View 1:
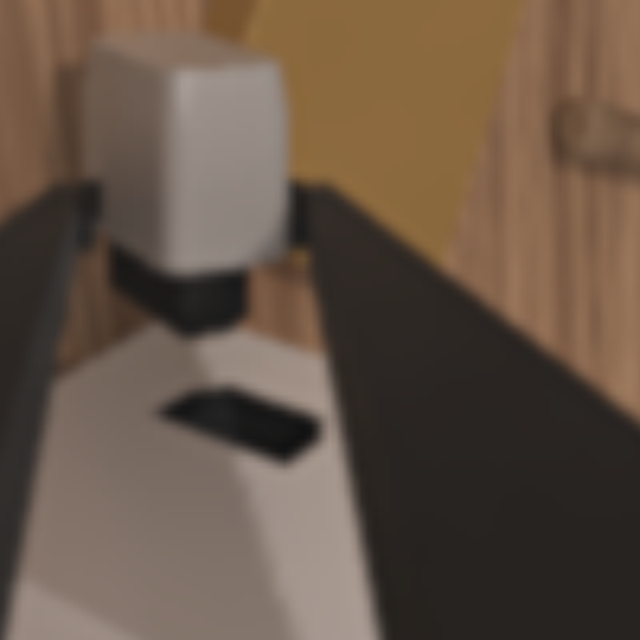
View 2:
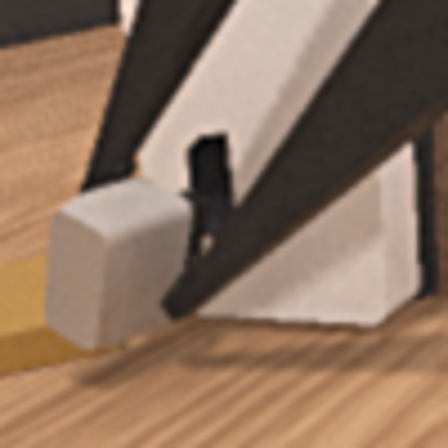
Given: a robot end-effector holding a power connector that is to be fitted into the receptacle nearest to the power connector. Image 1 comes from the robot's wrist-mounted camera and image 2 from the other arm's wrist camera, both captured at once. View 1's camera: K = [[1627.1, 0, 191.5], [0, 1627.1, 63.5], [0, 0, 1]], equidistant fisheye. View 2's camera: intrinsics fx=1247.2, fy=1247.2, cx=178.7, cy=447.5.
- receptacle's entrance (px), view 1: (246, 420)
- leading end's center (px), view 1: (181, 307)
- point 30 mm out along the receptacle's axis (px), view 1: (213, 183)
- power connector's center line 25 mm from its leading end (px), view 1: (181, 93)
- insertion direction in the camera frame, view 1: [0.13, 0.94, 0.32]
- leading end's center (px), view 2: (185, 240)
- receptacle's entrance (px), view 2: (211, 187)
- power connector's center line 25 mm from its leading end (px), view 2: (93, 274)
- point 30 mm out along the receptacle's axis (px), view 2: (130, 224)
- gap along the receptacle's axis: 13.3 mm
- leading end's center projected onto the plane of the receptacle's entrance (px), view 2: (218, 223)
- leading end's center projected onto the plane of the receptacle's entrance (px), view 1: (197, 406)
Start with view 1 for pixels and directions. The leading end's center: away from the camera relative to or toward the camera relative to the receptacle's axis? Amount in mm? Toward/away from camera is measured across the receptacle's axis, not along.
away, 4.7 mm
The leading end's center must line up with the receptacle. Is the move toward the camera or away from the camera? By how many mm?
toward, 4.7 mm
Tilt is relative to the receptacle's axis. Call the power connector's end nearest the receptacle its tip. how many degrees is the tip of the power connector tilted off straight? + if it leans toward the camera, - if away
+7°
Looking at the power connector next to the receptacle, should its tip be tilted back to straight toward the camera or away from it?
Its tip should be tilted back away from the camera.
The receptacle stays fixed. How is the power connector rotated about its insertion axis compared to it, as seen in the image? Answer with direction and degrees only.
clockwise 19 degrees
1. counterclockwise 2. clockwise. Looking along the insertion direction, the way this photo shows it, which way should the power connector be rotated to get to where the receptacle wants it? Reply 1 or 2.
1
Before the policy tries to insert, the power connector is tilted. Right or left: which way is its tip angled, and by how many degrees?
Left, 8 degrees
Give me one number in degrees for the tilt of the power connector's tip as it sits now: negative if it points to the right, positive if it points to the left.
+8°
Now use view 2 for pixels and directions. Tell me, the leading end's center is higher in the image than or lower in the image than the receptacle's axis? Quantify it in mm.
lower, 6.9 mm
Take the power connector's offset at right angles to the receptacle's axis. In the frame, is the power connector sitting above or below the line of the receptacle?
Below
